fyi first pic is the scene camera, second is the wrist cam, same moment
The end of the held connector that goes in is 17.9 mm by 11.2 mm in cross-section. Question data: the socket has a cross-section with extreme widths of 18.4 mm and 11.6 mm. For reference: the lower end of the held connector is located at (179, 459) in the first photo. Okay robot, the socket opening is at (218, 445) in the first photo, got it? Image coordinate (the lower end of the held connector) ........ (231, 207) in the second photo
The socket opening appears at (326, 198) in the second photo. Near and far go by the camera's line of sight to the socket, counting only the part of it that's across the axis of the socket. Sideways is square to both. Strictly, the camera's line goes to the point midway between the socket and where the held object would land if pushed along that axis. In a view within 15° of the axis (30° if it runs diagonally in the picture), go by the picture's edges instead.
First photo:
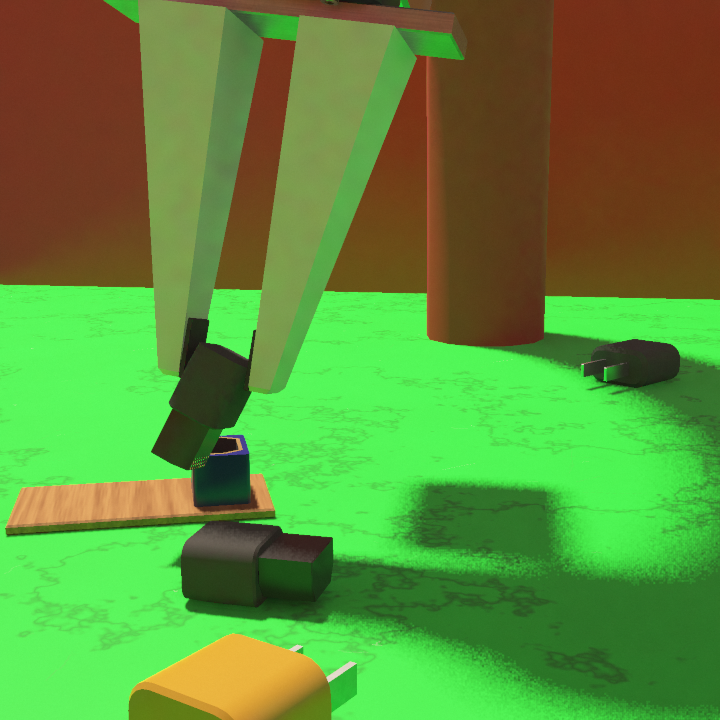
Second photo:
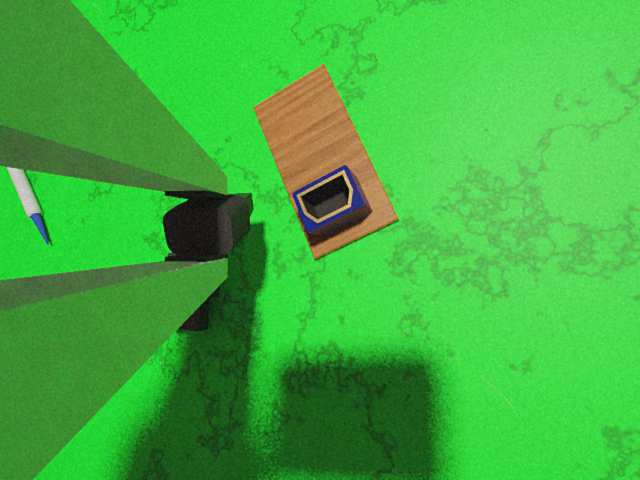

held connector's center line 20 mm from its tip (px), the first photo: (211, 397)
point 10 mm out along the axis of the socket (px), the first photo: (217, 414)
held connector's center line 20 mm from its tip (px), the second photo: (213, 221)
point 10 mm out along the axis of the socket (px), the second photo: (318, 192)
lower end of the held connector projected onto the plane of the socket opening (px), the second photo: (239, 210)
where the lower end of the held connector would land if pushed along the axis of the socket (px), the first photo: (179, 480)
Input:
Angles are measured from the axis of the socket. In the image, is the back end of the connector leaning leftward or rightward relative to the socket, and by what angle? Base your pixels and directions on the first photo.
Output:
Rightward, 28°
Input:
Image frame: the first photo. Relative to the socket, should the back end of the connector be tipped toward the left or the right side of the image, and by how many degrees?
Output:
Toward the left side, 28 degrees
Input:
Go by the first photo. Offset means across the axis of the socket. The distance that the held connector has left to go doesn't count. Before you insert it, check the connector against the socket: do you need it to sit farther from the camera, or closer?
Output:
Farther
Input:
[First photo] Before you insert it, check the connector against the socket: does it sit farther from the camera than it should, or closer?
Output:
Closer
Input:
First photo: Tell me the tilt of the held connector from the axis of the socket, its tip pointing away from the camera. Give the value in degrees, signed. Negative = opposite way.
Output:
-2
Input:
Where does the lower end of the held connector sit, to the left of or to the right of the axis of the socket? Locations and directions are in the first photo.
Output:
left
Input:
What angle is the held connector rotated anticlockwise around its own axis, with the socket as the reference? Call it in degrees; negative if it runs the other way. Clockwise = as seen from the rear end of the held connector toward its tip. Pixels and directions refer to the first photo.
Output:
-25
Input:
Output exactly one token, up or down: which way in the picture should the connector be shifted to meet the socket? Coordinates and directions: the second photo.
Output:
up
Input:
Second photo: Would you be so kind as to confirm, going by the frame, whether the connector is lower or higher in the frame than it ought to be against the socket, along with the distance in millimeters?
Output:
Lower, 18.9 mm
